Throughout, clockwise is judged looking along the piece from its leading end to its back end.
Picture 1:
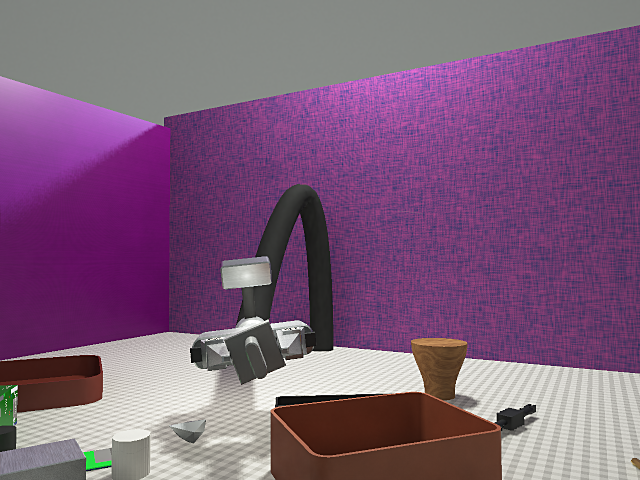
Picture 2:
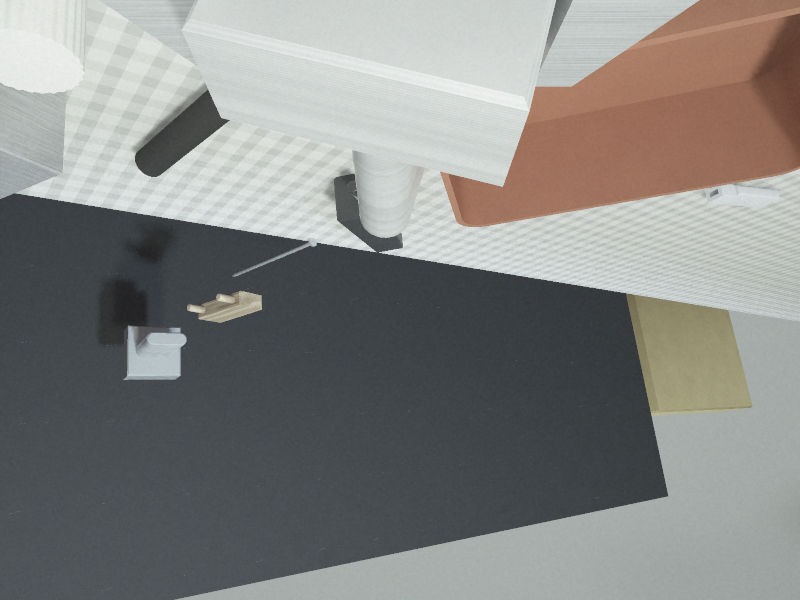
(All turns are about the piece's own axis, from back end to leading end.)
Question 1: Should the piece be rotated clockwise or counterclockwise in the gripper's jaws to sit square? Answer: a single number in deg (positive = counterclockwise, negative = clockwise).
-15
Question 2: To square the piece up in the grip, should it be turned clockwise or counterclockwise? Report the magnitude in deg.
clockwise, 15 degrees
